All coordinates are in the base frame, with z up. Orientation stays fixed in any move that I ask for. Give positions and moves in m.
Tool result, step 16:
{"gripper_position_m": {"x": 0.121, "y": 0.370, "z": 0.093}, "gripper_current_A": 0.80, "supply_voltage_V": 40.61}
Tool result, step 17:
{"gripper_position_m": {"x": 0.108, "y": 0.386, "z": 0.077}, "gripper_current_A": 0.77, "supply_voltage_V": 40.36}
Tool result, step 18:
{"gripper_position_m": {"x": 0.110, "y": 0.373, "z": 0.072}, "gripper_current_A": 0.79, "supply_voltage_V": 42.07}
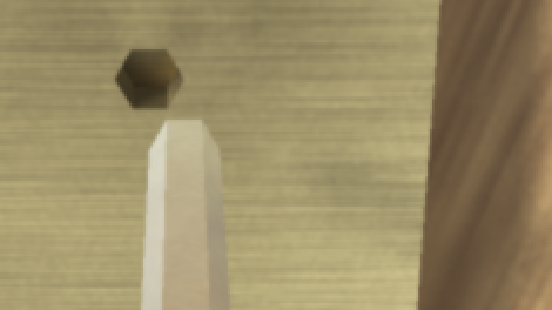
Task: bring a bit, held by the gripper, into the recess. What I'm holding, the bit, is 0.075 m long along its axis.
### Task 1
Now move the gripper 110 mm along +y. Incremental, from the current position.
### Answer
{"x": 0.000, "y": 0.110, "z": 0.000}
